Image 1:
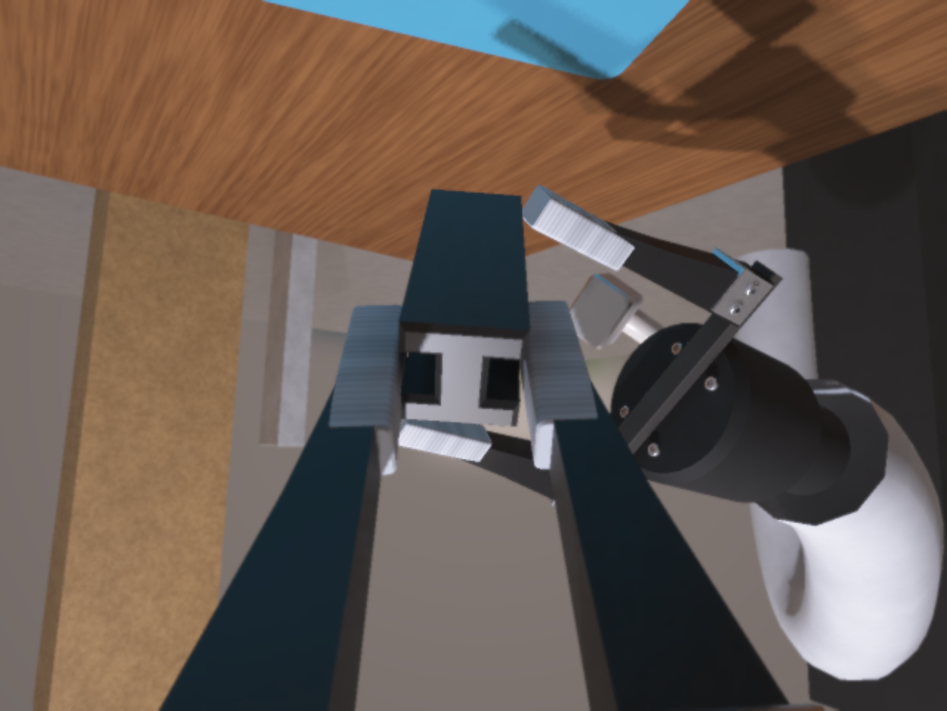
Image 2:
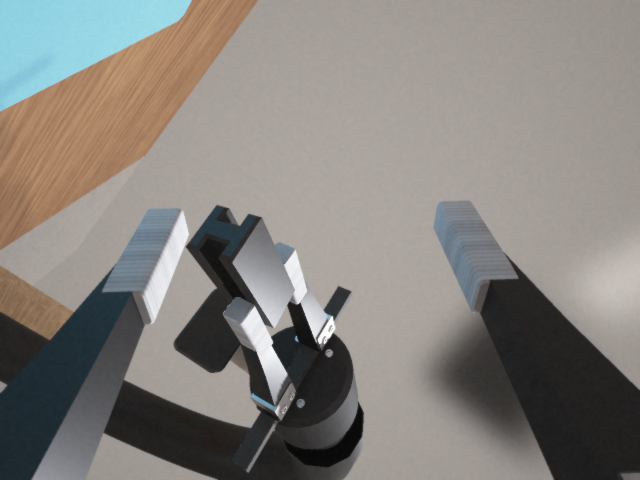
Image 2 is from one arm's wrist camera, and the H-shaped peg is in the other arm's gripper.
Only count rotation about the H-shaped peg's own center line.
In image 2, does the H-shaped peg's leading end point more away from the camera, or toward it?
Toward
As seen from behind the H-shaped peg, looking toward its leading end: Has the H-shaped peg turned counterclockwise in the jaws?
No
